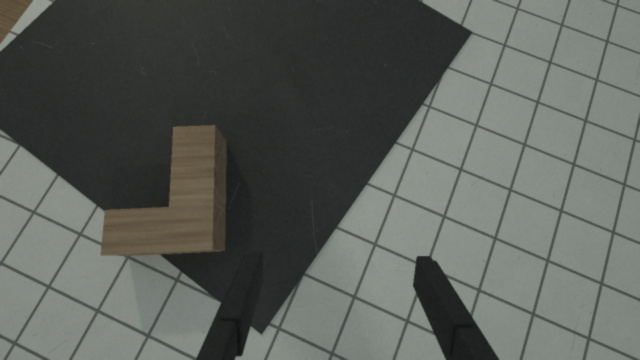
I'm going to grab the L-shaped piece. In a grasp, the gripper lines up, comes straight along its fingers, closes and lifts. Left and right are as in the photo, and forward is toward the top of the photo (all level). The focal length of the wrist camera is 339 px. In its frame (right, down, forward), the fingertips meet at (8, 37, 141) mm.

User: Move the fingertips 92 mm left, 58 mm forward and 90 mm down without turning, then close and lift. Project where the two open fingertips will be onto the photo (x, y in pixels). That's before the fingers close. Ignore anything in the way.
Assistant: (154, 180) and (243, 183)

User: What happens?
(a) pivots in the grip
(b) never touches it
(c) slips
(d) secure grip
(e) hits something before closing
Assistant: d

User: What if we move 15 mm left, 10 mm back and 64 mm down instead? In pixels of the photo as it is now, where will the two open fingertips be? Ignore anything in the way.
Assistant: (254, 283) and (360, 286)
